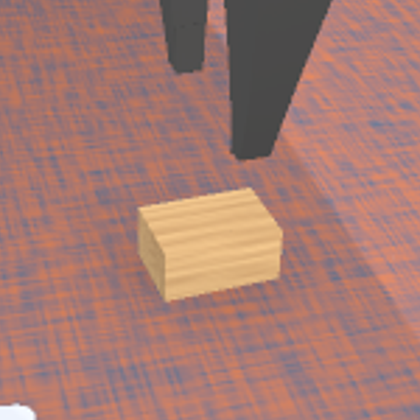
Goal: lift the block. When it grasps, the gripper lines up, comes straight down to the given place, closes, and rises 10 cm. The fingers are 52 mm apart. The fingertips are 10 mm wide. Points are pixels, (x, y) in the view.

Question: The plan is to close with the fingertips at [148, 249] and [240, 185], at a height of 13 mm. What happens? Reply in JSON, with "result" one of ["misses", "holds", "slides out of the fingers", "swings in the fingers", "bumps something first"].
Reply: {"result": "bumps something first"}
